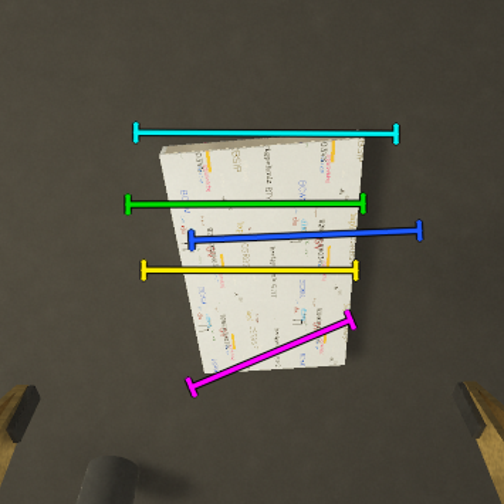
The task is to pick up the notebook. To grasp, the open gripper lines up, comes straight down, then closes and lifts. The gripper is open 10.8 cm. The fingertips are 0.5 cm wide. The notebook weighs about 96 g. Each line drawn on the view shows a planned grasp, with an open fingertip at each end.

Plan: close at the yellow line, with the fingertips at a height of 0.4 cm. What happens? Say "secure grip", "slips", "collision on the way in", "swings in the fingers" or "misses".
secure grip
